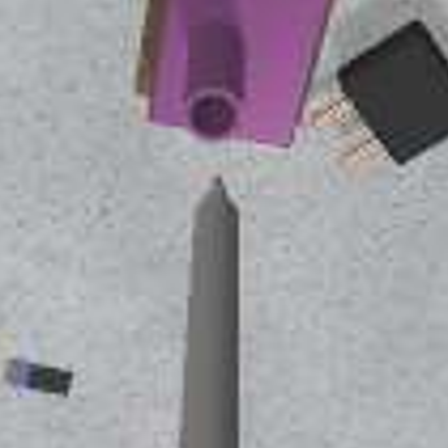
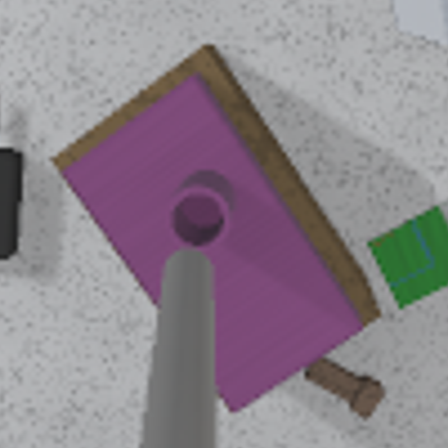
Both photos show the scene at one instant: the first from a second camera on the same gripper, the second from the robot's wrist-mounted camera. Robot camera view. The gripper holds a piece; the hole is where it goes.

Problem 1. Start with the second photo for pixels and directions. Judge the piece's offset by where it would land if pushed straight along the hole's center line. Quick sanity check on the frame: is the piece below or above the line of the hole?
Below

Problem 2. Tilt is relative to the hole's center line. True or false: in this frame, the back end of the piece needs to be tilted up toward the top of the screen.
True

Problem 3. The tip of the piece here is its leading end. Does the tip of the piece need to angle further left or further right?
Further right

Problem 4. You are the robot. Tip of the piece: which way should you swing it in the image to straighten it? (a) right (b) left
a
